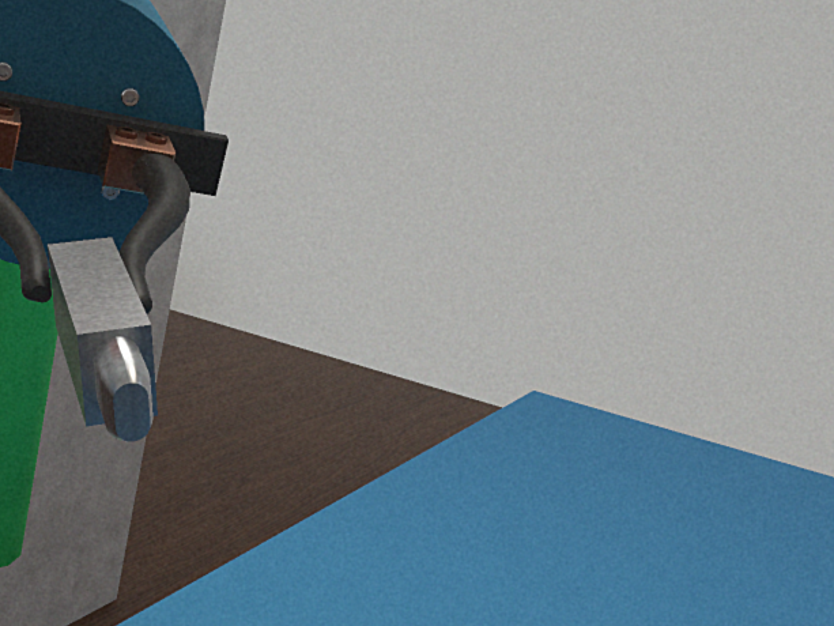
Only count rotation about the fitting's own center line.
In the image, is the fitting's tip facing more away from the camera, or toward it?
toward
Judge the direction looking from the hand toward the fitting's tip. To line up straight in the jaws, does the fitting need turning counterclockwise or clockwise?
counterclockwise
